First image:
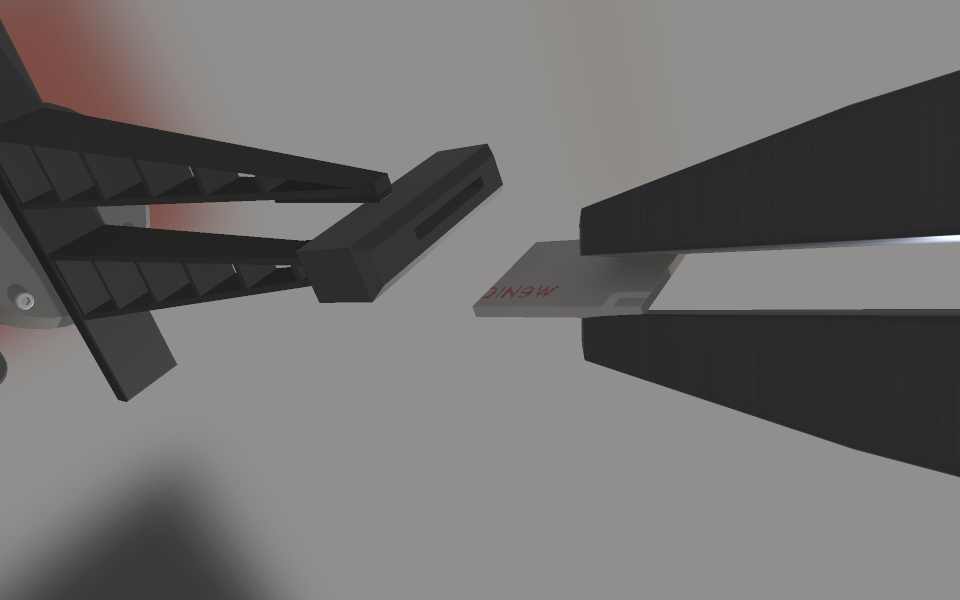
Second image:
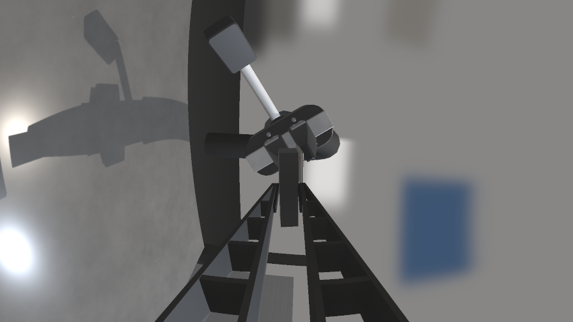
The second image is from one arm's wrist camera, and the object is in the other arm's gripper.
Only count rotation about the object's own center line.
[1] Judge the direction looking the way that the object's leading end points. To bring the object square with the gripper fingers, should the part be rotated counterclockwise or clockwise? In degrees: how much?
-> 30° clockwise

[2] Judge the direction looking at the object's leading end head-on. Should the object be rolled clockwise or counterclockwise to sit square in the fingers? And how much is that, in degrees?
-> 30° counterclockwise

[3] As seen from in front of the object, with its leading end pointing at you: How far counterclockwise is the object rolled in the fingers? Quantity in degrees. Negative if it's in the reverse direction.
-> -30

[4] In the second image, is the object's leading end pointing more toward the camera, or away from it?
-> toward
